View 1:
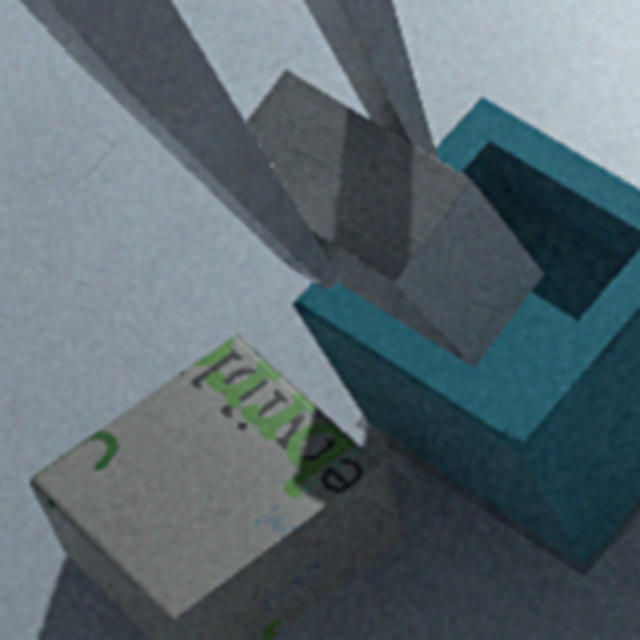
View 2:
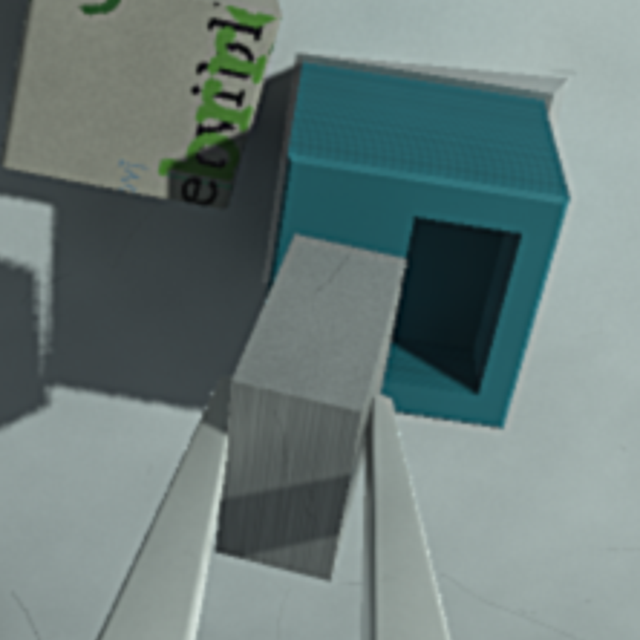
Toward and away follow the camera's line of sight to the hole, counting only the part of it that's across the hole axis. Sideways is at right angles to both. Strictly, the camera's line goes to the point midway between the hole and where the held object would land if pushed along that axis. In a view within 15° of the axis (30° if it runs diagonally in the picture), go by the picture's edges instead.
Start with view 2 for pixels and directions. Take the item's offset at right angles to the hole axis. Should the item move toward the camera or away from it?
away

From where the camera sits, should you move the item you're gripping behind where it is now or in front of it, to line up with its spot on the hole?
Behind

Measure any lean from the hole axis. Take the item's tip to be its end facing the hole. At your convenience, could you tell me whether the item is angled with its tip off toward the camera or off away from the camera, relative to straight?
Toward

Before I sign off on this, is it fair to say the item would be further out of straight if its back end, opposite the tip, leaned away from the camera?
Yes

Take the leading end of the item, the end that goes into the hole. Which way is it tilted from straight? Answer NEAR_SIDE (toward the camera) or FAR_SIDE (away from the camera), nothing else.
NEAR_SIDE

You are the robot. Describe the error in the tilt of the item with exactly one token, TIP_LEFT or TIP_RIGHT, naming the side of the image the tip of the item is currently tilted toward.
TIP_RIGHT

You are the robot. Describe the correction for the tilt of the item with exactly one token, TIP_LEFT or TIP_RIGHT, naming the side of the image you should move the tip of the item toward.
TIP_LEFT

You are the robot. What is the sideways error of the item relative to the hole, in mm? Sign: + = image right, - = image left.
-19 mm
